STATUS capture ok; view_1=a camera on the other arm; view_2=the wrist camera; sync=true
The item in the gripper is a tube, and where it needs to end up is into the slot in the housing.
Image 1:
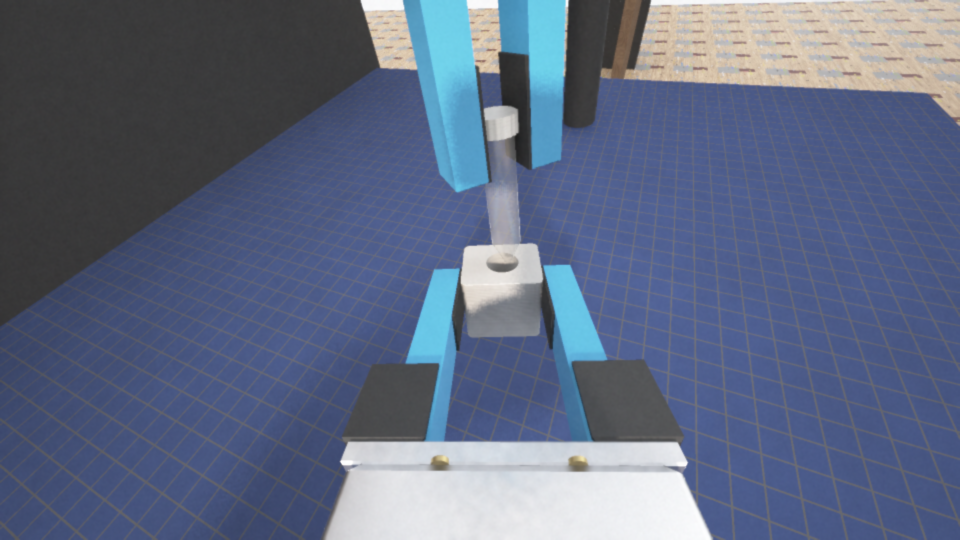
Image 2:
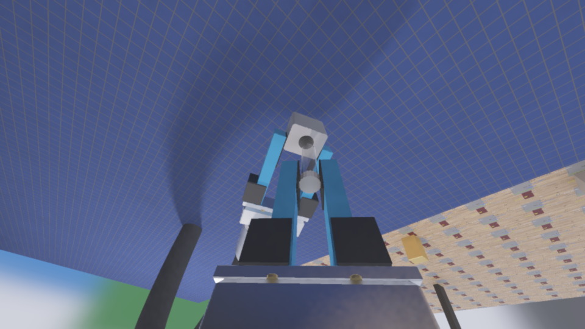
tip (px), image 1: (508, 260)
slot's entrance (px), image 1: (502, 262)
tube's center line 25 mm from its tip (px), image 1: (504, 217)
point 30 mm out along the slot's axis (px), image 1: (500, 209)
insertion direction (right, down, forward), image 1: [0.07, 0.77, 0.63]
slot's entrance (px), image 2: (306, 142)
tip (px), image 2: (308, 144)
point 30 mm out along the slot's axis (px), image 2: (308, 156)
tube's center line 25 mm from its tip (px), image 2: (308, 156)
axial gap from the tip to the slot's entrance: 1.5 mm
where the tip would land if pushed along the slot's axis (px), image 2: (308, 143)
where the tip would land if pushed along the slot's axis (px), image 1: (508, 262)
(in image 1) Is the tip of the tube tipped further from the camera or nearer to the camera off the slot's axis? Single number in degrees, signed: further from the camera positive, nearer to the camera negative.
+0.6
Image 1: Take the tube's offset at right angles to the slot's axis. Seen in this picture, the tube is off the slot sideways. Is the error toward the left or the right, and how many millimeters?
Toward the right, 2.9 mm
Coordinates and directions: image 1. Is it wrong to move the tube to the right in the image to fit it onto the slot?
Yes
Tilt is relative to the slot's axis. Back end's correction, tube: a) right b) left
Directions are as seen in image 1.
a
